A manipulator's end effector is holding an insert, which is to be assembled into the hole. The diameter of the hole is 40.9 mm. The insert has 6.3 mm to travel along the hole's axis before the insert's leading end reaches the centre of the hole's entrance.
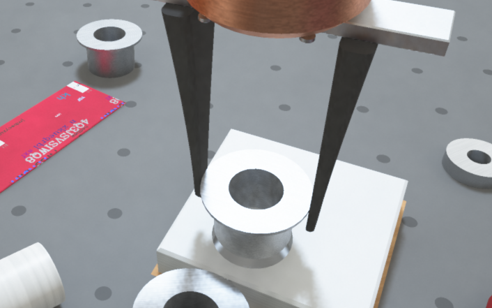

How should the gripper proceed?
It's lined up and straight, so push it straight in.
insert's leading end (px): (252, 227)
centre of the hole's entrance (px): (252, 234)
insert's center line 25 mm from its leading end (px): (255, 194)
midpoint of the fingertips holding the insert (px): (254, 208)
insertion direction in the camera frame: [0.05, 0.72, 0.70]
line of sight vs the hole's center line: 37 degrees
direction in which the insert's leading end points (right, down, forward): [0.05, 0.72, 0.70]
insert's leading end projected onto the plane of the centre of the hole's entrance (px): (251, 234)
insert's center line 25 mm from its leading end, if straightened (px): (255, 194)
